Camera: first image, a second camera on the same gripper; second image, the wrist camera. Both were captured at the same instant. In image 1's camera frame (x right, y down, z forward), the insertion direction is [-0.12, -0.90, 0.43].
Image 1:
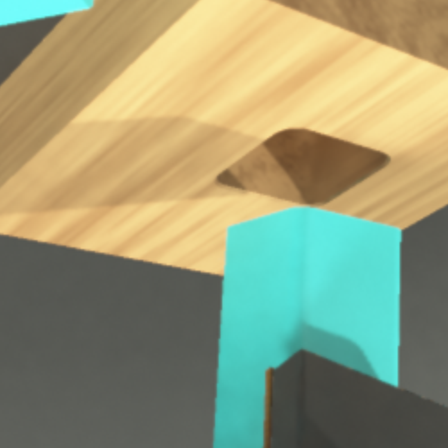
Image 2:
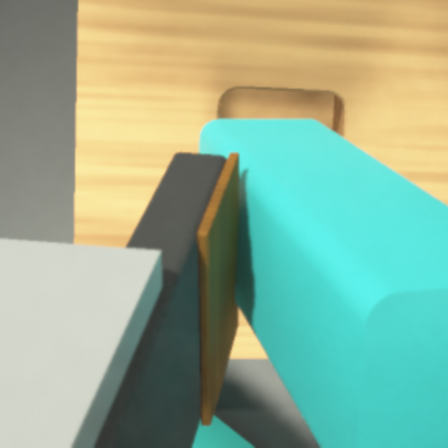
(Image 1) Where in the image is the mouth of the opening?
(302, 170)

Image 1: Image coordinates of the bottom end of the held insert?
(313, 229)

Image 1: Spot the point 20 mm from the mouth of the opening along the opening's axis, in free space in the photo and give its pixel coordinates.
(316, 309)

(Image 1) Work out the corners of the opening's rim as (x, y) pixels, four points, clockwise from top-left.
(208, 183), (288, 125), (396, 157), (314, 209)

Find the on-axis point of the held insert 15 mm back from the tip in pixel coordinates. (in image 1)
(308, 345)

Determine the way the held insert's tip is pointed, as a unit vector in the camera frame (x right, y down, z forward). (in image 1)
[0.02, -0.96, 0.27]

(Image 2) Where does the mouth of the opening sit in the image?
(280, 151)

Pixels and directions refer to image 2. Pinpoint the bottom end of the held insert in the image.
(261, 181)

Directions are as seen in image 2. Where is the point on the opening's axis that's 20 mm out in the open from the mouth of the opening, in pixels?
(288, 190)

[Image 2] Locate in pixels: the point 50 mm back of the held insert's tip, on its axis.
(410, 336)

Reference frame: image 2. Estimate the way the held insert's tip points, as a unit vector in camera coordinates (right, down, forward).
[-0.37, -0.17, 0.91]

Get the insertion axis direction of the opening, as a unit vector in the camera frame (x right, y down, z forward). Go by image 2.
[-0.16, -0.18, 0.97]

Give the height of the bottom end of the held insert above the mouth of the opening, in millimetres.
10.3 mm

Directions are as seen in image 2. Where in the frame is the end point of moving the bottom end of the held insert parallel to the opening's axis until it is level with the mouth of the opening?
(259, 162)

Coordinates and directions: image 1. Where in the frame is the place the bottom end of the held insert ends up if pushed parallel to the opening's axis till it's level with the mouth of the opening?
(306, 158)

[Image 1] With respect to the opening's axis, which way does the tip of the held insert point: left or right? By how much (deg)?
right, 8 degrees

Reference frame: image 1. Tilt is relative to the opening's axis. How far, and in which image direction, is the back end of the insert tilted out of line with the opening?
8° to the left

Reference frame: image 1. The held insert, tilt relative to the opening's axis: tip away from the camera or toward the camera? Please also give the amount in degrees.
toward, 10 degrees

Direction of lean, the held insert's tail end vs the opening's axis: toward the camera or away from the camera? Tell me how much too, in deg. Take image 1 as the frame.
away, 10 degrees

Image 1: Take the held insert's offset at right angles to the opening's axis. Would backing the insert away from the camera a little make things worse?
No

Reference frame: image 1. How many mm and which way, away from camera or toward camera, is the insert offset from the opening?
3.4 mm toward the camera.

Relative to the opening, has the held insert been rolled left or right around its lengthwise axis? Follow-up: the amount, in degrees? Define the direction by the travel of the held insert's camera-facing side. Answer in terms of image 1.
0 degrees

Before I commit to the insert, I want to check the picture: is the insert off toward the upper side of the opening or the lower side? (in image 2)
It's off toward the lower side in the picture.

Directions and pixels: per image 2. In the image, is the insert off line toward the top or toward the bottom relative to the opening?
Toward the bottom

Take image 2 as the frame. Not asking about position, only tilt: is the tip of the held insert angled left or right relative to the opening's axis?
left

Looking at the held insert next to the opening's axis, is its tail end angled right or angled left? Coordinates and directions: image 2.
right
